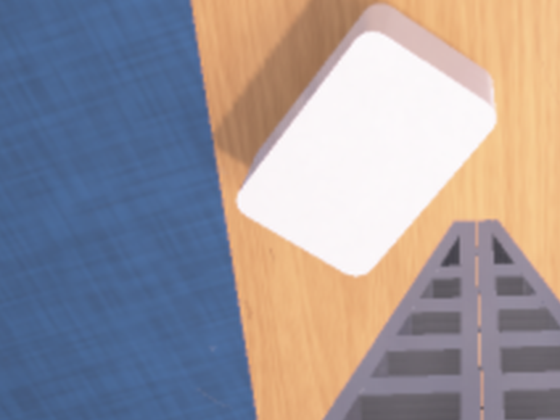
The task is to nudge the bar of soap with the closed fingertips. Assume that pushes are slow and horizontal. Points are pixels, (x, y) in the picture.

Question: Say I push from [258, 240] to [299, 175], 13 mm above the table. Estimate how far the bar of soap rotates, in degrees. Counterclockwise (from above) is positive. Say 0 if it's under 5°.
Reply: -8
